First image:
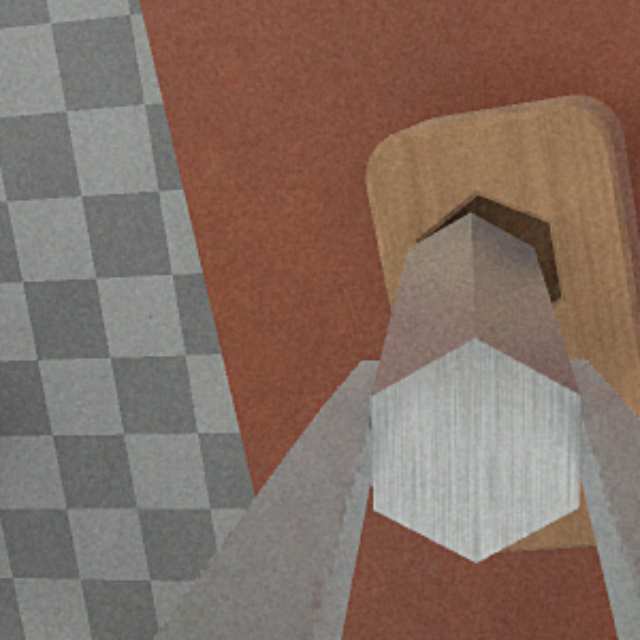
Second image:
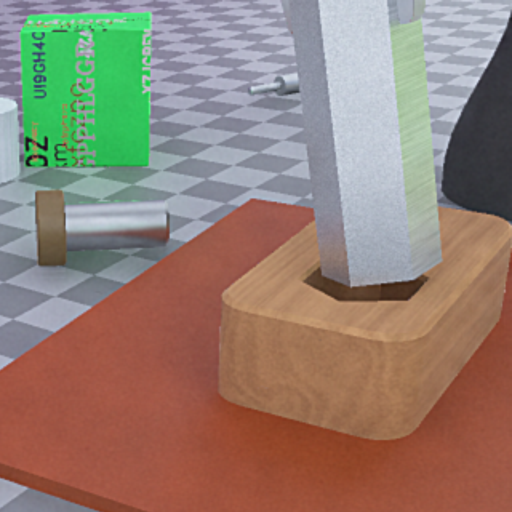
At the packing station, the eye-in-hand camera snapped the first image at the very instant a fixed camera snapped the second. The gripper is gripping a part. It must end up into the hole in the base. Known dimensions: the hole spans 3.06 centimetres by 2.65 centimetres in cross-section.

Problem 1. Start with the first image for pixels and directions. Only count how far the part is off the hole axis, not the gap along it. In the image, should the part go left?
No
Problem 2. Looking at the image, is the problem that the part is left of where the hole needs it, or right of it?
It's left of it.
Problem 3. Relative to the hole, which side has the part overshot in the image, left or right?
Left
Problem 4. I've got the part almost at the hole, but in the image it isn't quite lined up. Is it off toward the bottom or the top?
bottom
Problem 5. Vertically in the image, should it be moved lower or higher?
Higher
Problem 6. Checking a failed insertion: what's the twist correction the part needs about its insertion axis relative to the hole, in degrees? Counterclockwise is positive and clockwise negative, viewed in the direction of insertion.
10°
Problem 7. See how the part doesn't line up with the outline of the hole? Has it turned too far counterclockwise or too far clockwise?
clockwise
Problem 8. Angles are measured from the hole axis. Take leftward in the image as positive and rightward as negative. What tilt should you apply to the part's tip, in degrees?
-12°
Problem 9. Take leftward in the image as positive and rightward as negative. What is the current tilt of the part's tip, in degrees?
12°
